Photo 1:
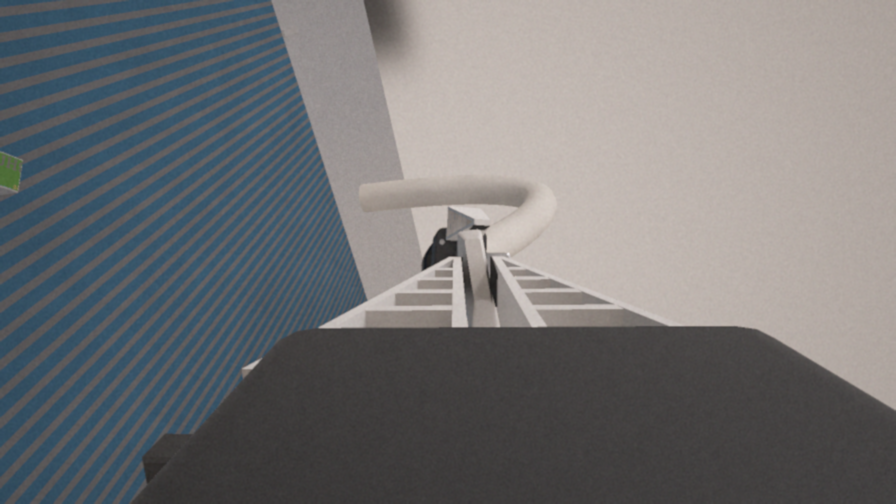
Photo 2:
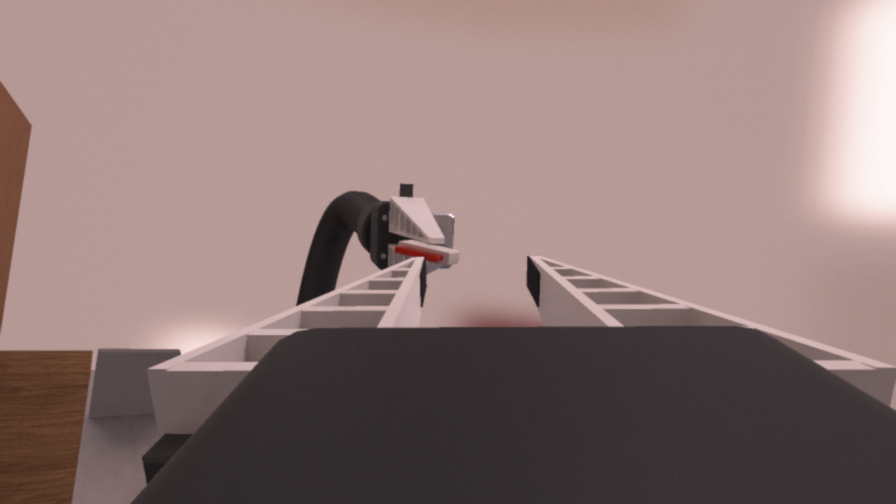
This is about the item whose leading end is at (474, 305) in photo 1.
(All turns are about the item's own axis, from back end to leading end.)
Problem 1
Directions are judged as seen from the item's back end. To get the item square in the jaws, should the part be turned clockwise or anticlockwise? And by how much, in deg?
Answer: clockwise, 7°
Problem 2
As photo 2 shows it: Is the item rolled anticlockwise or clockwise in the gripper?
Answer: clockwise
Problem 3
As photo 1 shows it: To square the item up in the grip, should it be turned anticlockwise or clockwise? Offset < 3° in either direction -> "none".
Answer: clockwise
